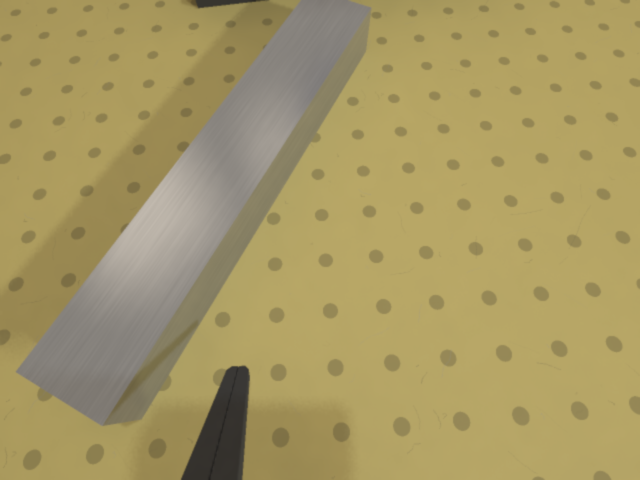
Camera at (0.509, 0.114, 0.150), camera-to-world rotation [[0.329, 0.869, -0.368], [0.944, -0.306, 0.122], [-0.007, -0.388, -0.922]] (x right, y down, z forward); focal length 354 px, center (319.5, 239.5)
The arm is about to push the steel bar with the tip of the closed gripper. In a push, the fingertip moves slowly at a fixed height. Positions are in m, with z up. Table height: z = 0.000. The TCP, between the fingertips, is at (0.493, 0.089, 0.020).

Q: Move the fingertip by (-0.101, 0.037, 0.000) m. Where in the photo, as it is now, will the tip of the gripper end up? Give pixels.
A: (262, 122)

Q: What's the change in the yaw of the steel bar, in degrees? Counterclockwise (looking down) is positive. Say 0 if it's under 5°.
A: 0

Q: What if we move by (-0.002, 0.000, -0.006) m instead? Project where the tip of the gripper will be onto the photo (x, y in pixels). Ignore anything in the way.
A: (241, 363)

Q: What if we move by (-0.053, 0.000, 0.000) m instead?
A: (206, 236)

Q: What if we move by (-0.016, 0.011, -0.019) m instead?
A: (265, 322)

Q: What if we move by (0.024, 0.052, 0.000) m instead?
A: (407, 385)

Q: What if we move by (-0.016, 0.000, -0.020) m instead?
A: (240, 333)
